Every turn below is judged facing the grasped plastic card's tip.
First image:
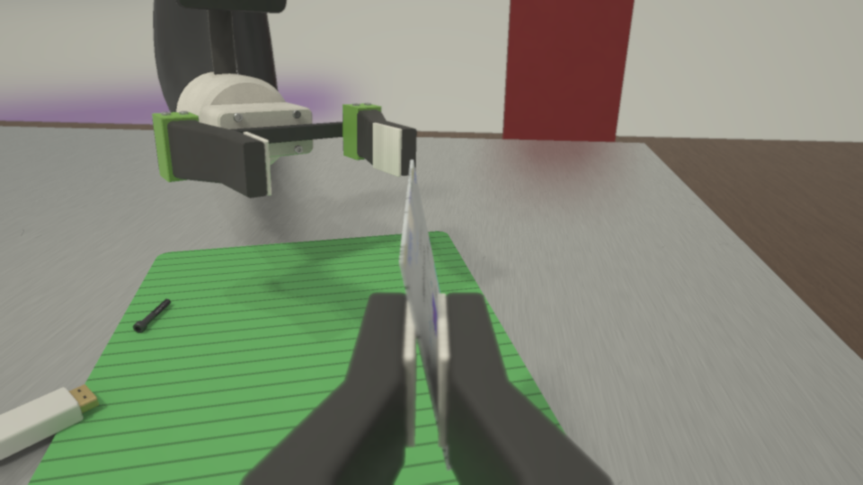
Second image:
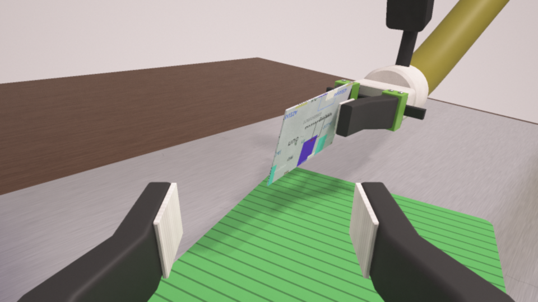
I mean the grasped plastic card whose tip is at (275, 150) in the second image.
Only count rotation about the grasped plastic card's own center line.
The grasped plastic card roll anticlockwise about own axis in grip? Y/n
no
